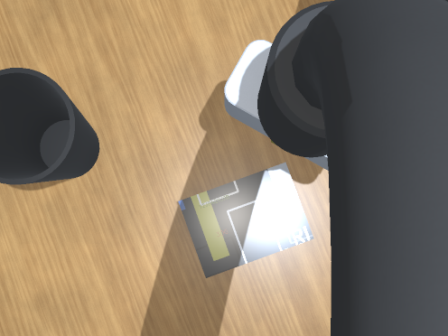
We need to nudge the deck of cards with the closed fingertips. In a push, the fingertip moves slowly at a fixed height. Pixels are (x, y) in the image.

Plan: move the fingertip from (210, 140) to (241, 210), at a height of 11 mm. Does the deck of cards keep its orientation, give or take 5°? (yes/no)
yes
